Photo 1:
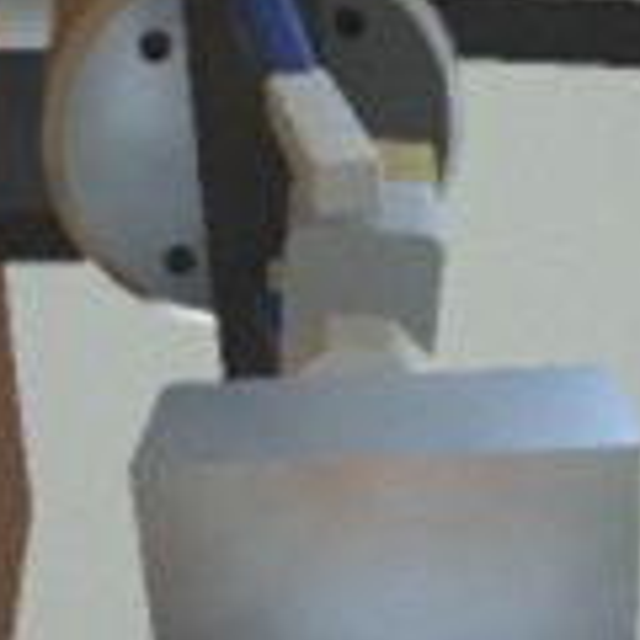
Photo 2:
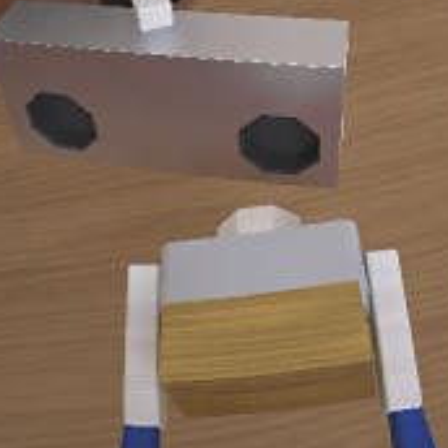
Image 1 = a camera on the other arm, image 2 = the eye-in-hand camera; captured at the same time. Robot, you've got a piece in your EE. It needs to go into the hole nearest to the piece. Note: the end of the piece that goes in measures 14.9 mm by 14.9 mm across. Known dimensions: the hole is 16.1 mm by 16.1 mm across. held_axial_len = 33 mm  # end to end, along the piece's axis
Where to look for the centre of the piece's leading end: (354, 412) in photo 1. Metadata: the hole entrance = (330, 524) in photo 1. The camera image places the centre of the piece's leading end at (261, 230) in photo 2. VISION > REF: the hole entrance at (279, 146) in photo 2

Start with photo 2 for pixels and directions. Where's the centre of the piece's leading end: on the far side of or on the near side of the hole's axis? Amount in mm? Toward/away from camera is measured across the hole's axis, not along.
Near side, 2 mm
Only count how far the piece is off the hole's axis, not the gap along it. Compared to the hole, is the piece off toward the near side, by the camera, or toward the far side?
Toward the near side, 2 mm.
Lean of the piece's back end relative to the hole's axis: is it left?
No
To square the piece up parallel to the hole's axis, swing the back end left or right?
Left
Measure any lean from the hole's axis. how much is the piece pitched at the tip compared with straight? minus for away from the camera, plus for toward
-1.6°
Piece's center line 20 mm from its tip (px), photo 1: (354, 312)
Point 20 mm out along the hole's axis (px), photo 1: (336, 429)
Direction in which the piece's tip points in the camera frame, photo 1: [0.05, 0.46, -0.89]
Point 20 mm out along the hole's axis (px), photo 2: (264, 219)
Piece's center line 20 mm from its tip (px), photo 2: (267, 324)
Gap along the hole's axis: 24 mm
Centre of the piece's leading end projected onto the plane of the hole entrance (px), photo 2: (279, 140)
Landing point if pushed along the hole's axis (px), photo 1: (350, 523)
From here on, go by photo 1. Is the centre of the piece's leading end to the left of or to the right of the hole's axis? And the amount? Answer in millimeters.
Right, 2 mm
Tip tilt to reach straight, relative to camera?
11.6° toward the camera.
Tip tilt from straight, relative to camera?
11.6° away from the camera.
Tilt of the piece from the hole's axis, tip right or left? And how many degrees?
Right, 1.4°
